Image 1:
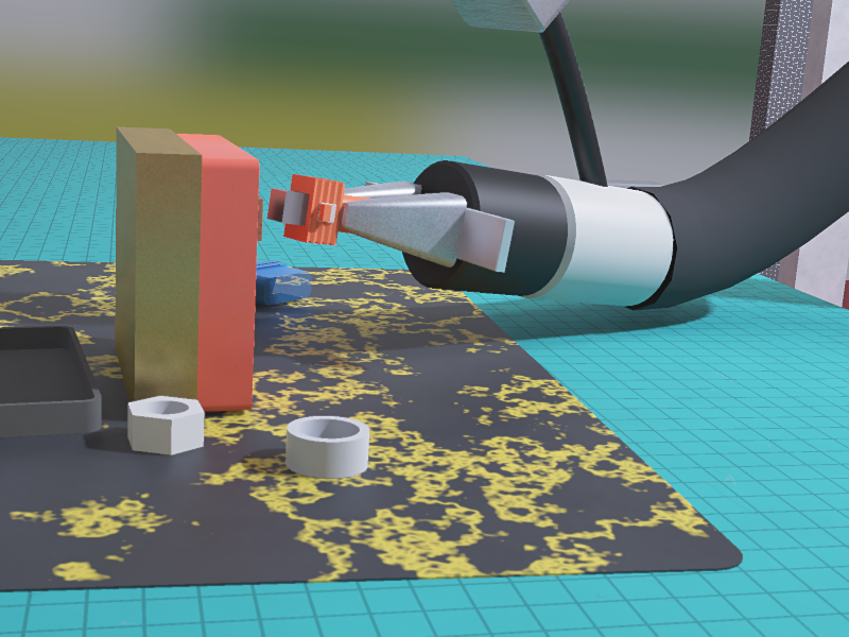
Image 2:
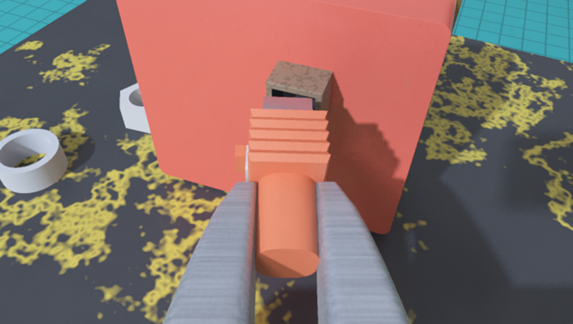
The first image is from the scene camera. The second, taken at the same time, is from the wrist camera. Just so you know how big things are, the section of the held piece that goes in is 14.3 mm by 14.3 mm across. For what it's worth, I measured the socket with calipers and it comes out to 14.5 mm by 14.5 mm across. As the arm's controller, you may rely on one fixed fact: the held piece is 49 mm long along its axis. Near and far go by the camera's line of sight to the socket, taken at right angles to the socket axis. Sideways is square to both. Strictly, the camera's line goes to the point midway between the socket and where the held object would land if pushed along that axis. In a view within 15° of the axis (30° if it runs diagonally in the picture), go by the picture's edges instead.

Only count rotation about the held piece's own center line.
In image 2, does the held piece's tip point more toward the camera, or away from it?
Away
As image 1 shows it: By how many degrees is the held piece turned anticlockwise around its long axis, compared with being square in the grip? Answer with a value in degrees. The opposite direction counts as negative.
3
